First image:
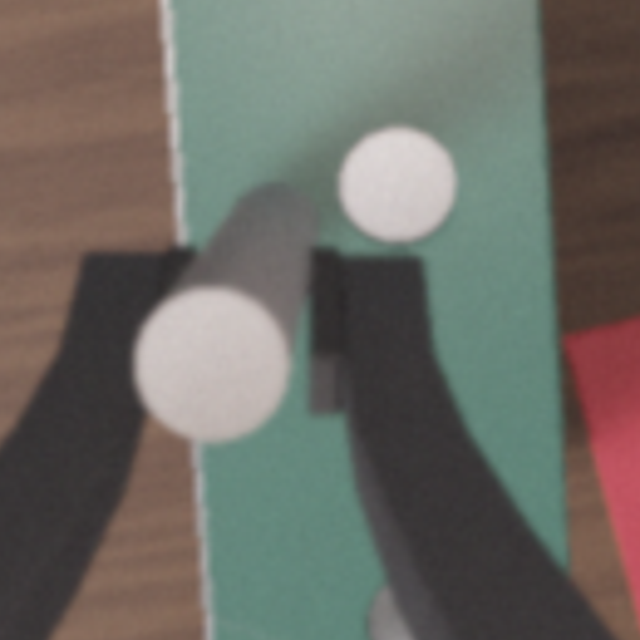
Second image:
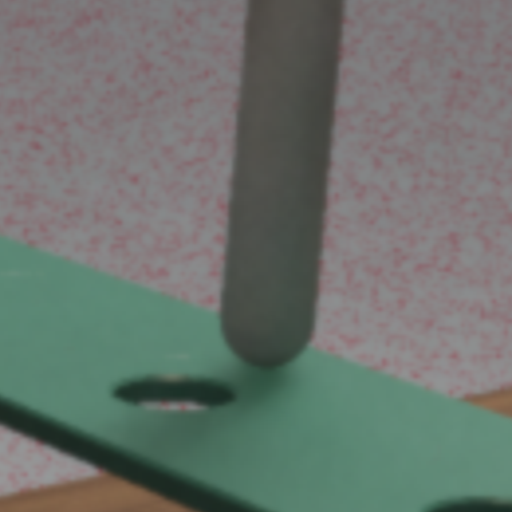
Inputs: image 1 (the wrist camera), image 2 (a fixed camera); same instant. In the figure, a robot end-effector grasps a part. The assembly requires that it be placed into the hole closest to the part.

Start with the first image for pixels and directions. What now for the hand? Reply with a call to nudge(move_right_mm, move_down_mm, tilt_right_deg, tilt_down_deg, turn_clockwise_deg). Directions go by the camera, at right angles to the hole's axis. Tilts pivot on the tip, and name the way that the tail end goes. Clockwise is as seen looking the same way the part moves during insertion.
nudge(11.7, -3.5, 2, 4, 0)
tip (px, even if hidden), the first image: [276, 224]
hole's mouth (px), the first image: [398, 187]
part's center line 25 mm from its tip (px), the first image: [261, 255]
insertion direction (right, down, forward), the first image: [0.03, -0.08, 1.00]
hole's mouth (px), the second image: [174, 391]
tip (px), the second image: [263, 365]
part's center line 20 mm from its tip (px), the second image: [282, 150]
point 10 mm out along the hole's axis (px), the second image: [176, 279]
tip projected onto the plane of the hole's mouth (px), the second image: [263, 367]
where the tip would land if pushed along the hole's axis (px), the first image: [276, 223]
